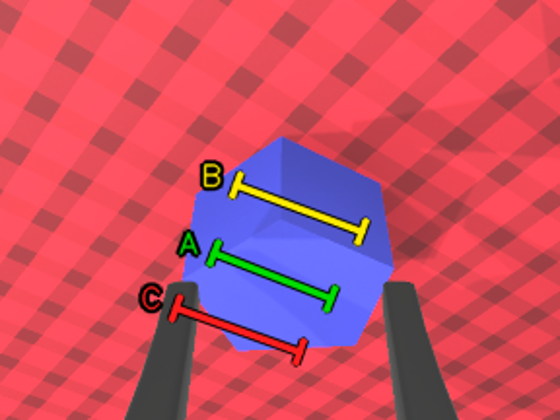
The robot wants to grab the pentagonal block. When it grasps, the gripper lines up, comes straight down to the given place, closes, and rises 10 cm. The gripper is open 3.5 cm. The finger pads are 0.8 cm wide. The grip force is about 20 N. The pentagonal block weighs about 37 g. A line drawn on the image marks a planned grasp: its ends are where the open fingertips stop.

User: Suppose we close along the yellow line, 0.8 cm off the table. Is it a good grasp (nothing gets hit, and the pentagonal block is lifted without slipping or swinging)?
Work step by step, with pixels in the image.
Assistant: Open fingertips: (236, 185) and (361, 231)
Way in: a finger hits the pentagonal block at (381, 287).
Answer: No.
